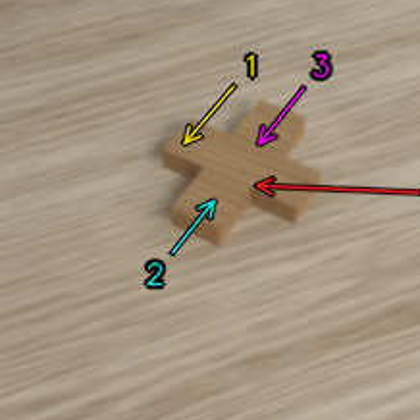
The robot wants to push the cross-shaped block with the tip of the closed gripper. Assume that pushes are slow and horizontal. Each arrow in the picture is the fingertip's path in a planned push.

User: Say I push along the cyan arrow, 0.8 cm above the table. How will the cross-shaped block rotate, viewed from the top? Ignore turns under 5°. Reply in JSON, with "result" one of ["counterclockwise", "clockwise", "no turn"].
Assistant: {"result": "no turn"}
